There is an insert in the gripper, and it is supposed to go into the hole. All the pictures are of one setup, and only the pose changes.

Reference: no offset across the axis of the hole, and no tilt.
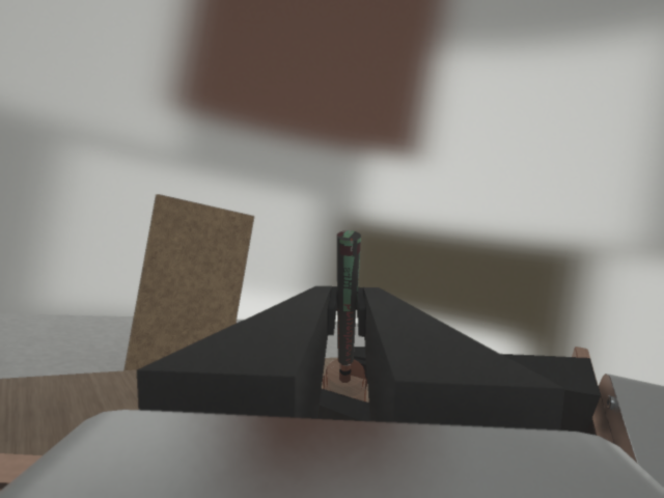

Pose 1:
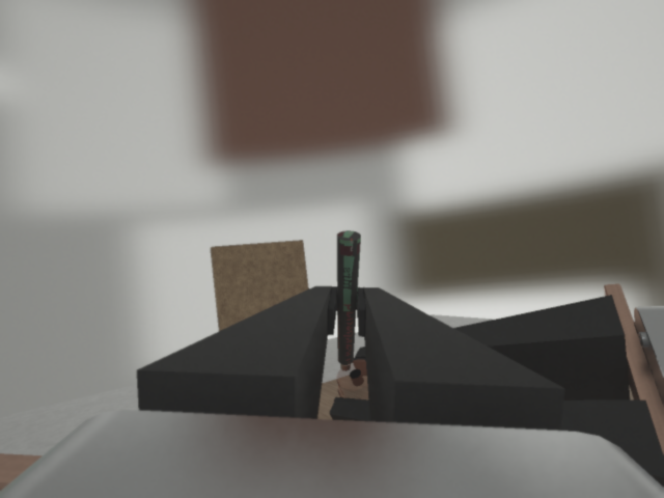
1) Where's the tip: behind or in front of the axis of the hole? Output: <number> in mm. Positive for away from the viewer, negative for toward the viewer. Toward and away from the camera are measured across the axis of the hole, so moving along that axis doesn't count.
4.8
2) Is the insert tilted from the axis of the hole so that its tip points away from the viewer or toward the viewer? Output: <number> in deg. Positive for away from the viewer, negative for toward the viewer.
6
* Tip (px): (345, 367)
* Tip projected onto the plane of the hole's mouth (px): (346, 369)

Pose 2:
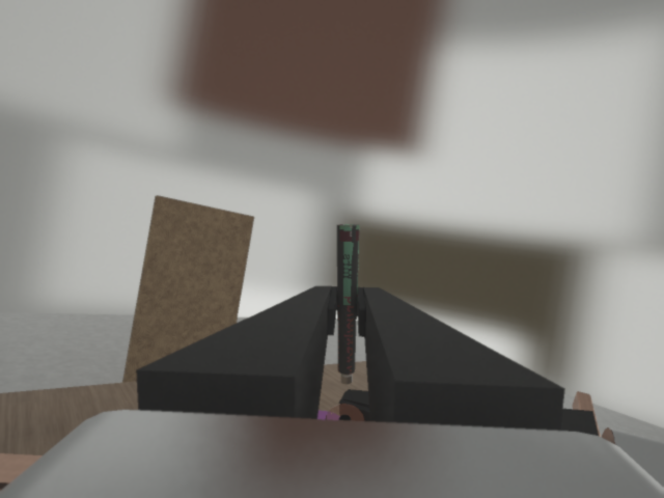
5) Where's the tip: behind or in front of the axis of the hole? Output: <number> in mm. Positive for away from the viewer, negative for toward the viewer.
-0.1
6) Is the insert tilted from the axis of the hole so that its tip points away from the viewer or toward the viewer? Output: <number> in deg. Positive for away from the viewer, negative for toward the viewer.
-20
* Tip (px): (346, 381)
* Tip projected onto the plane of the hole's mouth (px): (345, 419)

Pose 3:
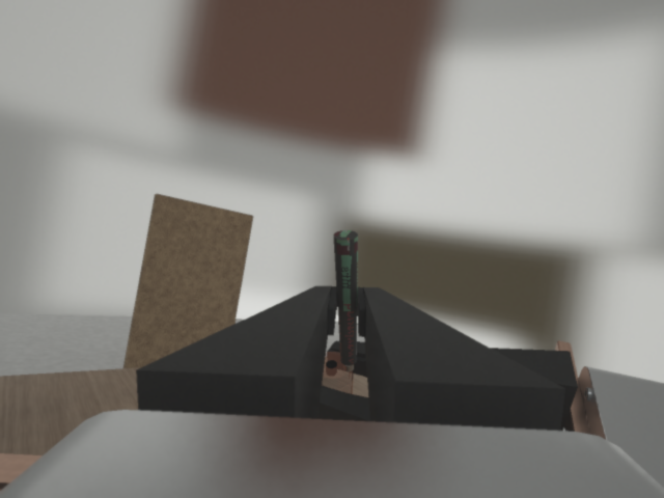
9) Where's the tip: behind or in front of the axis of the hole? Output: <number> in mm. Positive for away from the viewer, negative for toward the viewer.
-4.2
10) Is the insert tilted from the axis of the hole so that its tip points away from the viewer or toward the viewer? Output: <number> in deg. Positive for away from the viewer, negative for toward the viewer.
-1
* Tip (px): (348, 368)
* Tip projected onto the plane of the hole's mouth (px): (348, 371)

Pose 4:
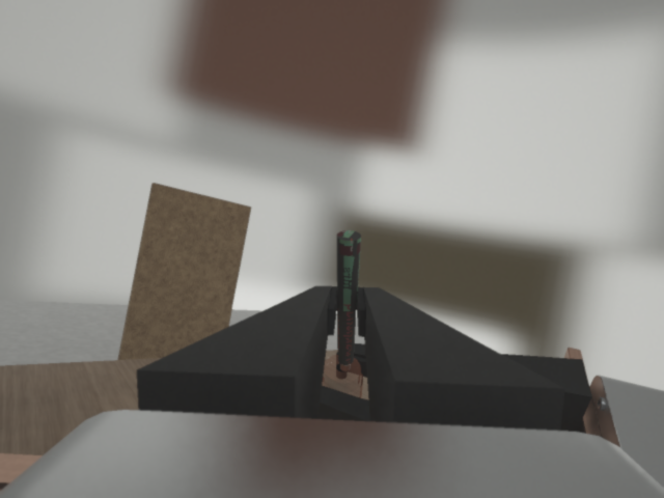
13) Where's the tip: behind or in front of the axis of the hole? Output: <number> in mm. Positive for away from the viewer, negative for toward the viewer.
-2.1
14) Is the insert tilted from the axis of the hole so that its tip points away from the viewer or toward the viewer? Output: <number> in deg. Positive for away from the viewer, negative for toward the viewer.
-1
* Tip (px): (345, 367)
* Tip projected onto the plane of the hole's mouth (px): (345, 371)

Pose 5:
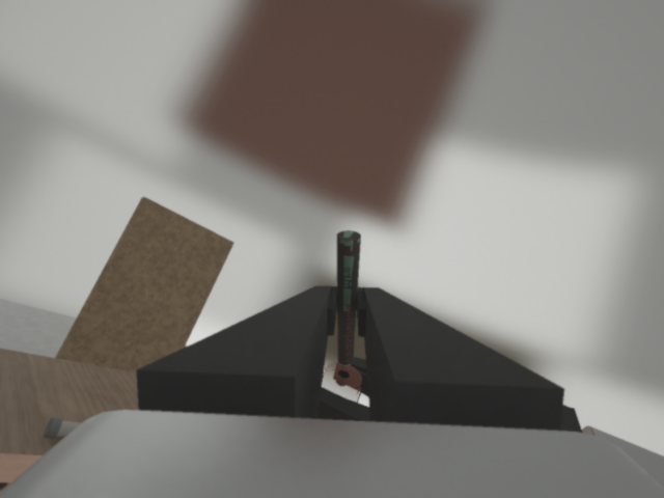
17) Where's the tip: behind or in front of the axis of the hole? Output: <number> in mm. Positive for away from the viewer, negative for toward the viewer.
-1.1
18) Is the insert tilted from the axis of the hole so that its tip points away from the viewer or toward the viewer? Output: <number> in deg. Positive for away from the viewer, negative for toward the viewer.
11
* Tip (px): (345, 367)
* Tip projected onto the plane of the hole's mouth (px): (342, 375)

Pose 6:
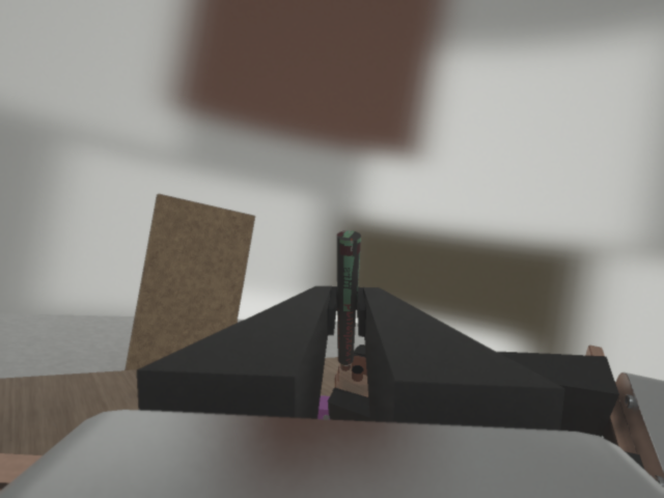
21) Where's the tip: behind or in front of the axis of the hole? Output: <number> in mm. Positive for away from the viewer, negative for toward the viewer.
0.6
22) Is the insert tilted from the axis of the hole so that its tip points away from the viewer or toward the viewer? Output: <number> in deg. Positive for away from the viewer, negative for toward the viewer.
0
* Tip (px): (345, 367)
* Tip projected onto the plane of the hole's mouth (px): (345, 367)

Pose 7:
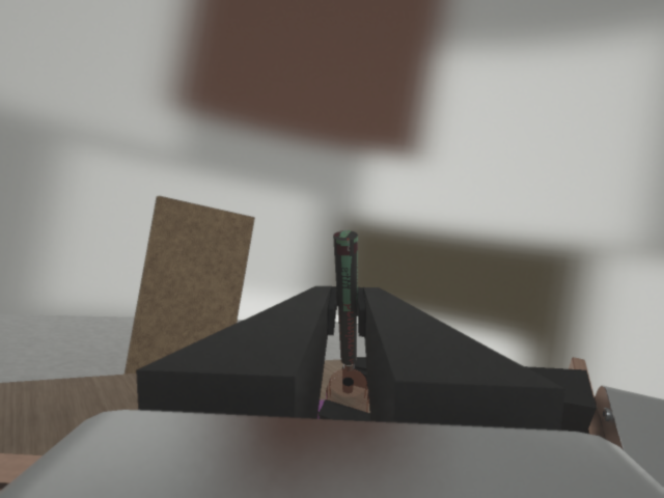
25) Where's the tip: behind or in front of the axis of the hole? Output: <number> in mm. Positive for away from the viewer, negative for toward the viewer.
-1.1
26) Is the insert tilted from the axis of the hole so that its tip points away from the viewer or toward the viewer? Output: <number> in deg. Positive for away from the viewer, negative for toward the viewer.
0
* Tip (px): (348, 367)
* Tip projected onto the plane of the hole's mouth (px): (348, 383)
